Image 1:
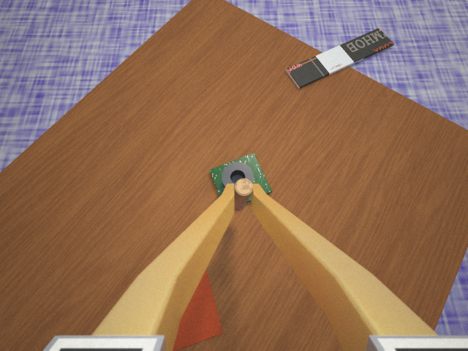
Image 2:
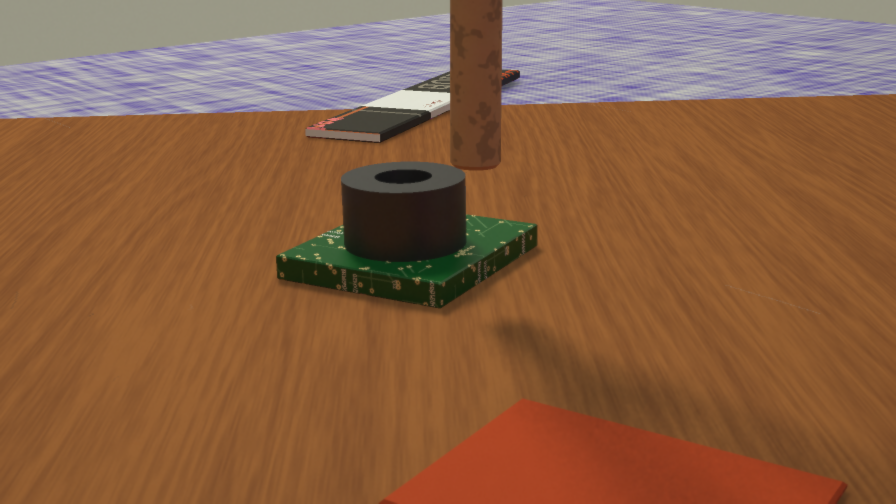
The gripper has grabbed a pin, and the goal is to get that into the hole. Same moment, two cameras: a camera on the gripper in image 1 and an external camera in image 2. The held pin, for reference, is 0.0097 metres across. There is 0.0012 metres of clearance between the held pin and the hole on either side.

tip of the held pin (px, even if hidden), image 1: (238, 204)
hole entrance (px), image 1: (237, 177)
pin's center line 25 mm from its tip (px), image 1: (240, 197)
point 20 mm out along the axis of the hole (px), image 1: (238, 169)
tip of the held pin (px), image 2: (475, 166)
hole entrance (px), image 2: (403, 176)
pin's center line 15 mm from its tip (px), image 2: (475, 88)
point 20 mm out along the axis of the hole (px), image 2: (400, 81)
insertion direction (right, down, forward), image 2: [0.02, 0.95, 0.31]
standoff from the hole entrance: 6 mm
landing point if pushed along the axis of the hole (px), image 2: (475, 198)
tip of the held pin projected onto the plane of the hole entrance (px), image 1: (237, 206)
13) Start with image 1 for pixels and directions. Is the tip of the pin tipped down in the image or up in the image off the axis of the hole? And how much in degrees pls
1.5° down
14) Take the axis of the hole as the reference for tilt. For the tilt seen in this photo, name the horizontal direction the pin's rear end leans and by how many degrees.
Right, 2.7°
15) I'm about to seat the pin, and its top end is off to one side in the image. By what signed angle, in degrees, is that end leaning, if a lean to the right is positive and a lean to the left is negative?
2.7°
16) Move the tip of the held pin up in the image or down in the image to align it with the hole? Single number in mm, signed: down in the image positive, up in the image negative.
-24
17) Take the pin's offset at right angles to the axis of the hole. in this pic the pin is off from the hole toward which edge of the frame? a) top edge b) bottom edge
b
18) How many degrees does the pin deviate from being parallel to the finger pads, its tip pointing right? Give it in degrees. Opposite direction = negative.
-2.7
